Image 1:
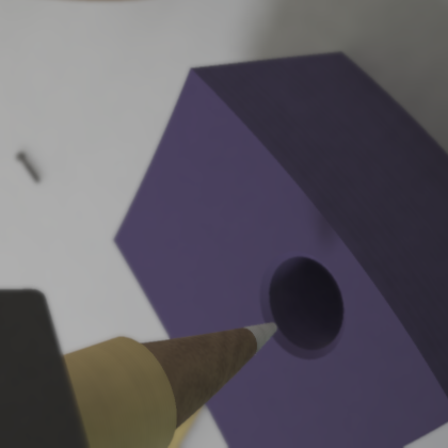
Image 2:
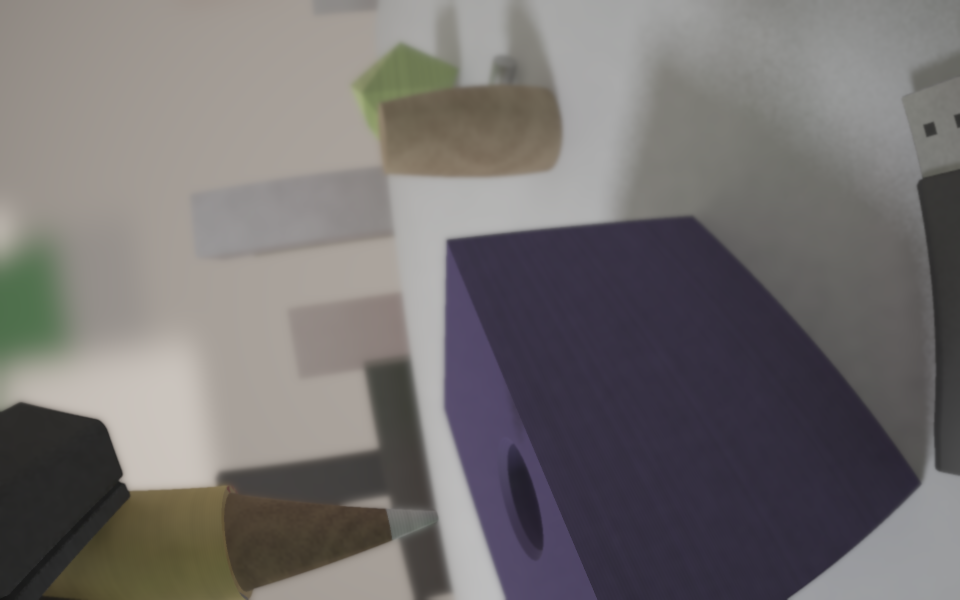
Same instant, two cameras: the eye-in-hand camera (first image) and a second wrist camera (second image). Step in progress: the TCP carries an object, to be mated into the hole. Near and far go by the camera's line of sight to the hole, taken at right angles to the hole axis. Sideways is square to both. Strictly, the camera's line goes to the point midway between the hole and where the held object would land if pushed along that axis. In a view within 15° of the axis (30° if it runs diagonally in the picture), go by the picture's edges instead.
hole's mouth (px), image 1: (300, 306)
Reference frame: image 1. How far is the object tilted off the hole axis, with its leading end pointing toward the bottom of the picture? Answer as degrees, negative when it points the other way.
0.1
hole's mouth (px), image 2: (518, 499)
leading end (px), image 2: (438, 515)
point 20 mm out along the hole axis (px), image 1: (218, 352)
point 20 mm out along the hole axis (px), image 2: (384, 529)
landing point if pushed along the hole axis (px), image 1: (319, 298)
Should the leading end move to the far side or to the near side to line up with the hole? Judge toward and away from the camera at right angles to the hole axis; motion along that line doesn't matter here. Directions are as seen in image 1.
far side
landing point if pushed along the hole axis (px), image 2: (525, 494)
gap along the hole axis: 12 mm
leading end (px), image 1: (272, 327)
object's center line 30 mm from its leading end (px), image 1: (111, 406)
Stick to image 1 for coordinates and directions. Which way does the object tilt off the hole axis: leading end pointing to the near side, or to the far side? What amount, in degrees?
far side, 4.7°
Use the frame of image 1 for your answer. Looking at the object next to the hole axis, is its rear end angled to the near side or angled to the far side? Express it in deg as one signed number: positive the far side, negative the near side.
-4.7
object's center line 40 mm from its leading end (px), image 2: (150, 545)
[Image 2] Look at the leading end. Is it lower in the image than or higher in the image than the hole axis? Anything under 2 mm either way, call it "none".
none
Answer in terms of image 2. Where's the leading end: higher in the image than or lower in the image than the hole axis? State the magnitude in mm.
0 mm
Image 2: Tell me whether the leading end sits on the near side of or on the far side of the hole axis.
near side
